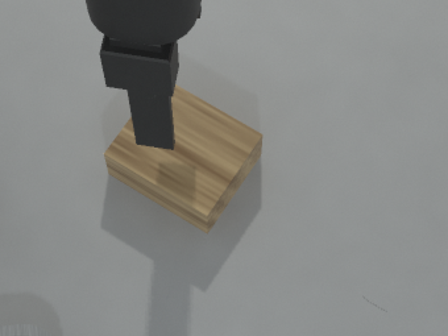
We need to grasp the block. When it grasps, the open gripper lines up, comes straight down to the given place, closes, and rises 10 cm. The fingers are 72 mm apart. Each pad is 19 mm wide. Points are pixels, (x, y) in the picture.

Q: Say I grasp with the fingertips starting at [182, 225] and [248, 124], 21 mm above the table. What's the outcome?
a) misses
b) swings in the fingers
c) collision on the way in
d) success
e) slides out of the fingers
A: d
